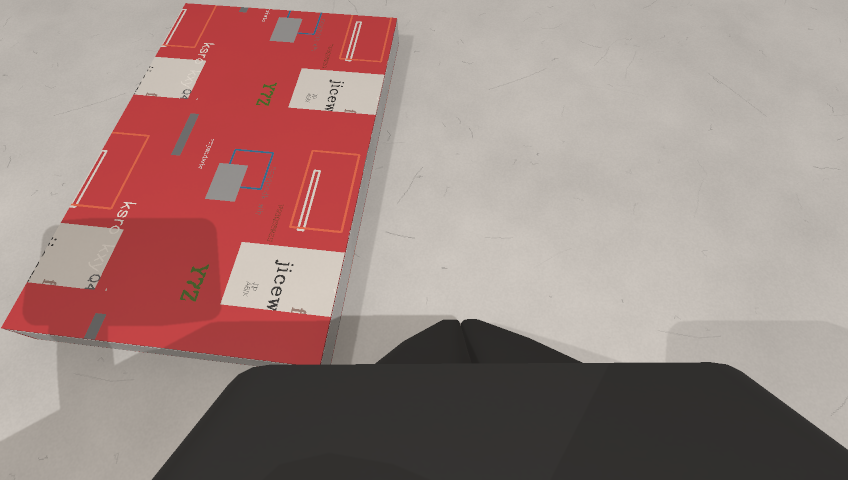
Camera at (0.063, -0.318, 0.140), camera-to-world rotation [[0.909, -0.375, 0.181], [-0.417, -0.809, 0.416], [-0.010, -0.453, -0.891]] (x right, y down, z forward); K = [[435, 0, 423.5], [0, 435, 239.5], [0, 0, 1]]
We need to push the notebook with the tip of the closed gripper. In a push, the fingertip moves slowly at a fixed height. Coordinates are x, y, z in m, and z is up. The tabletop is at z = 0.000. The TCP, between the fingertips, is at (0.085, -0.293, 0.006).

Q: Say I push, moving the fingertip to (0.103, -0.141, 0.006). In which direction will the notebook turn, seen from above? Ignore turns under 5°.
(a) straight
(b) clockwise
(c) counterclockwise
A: c

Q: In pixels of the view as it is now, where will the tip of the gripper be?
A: (346, 28)
